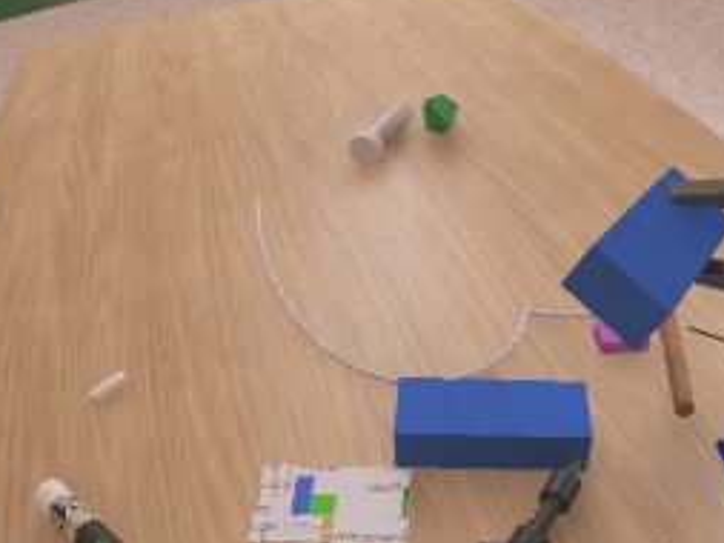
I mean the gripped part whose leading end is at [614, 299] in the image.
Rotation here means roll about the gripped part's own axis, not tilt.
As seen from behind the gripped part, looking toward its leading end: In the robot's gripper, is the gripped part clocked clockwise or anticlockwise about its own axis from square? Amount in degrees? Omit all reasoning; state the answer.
anticlockwise, 25°
